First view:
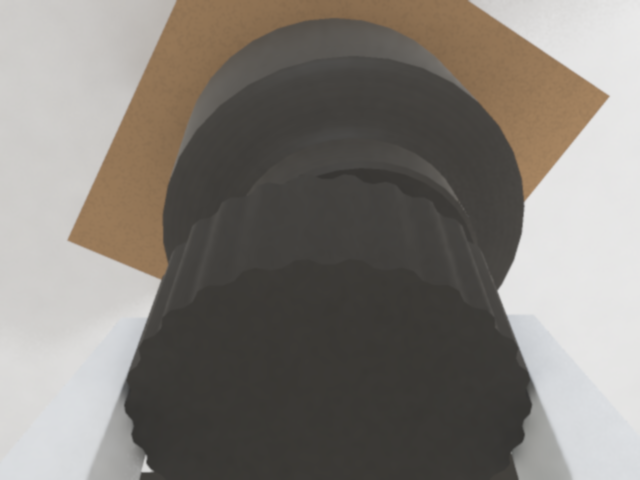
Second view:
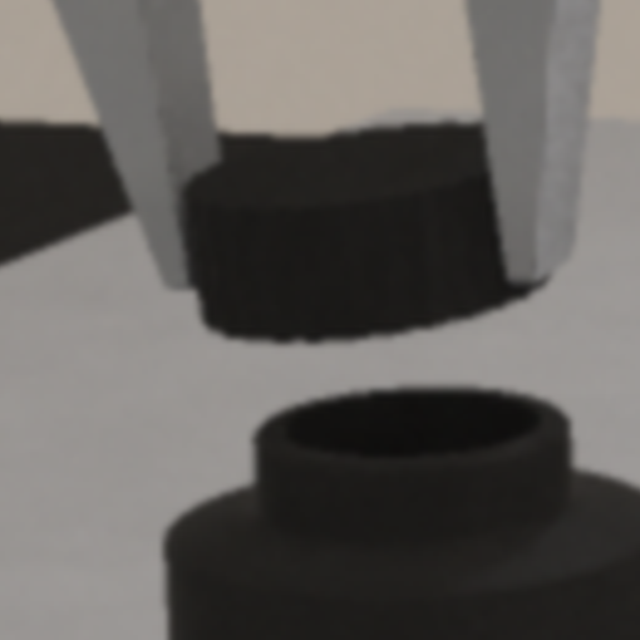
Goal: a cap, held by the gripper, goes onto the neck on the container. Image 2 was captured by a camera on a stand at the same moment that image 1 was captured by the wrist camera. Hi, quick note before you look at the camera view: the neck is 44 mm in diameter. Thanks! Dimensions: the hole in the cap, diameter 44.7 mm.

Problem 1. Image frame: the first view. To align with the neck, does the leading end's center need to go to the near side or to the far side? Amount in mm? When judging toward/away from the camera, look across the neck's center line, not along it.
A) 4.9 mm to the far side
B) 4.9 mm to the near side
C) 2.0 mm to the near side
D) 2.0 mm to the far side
A
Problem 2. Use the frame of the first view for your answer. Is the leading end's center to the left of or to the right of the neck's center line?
Left
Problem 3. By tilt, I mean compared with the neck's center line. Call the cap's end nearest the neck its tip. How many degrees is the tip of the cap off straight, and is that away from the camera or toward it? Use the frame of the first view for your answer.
2°, toward the camera
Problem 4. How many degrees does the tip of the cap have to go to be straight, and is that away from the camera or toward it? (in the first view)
2°, away from the camera
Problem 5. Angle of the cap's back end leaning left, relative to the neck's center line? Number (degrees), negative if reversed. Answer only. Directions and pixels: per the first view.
5
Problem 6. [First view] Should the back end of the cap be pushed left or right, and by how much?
Right, 5°
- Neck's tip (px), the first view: (355, 280)
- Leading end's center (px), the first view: (326, 323)
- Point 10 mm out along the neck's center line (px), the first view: (363, 314)
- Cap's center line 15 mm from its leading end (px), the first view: (327, 400)
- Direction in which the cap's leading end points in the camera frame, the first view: [0.00, -0.54, 0.84]
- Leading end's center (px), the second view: (377, 295)
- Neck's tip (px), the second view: (411, 423)
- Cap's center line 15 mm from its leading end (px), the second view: (362, 190)
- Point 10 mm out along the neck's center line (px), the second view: (408, 352)
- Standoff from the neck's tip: 16.8 mm
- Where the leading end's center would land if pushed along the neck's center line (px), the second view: (382, 413)
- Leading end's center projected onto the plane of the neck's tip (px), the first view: (318, 262)
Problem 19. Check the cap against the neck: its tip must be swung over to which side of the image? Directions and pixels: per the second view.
Left
